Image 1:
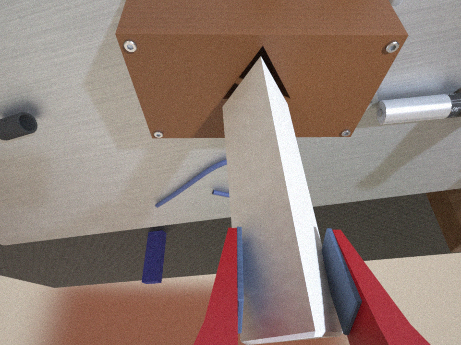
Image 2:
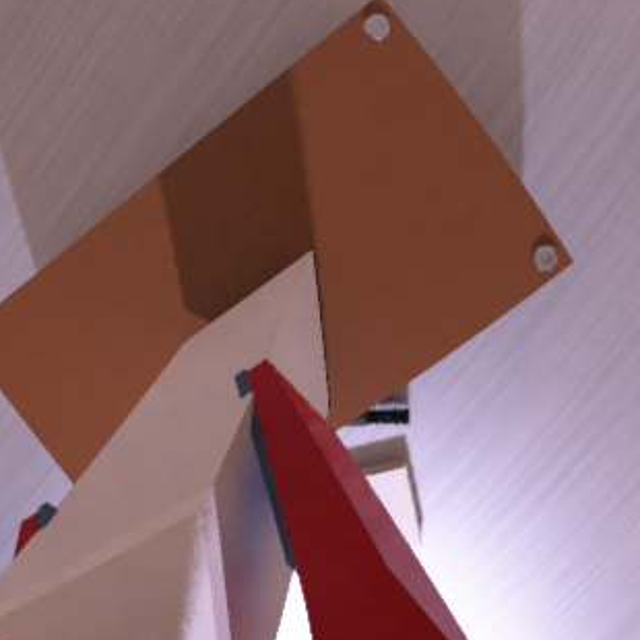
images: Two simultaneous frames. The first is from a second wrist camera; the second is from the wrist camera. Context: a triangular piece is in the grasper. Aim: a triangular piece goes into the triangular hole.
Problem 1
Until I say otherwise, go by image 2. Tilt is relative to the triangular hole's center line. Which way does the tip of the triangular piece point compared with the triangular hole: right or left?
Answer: Right

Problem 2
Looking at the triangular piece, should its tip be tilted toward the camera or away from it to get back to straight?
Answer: away

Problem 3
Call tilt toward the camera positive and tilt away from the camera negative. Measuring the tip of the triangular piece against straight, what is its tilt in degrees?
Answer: +2.5°

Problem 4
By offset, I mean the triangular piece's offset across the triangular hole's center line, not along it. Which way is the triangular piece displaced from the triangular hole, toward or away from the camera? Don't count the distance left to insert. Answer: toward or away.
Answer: toward

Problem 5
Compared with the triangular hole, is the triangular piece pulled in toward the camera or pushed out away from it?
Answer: Pulled in

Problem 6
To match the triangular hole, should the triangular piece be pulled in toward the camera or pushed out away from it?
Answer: Pushed out
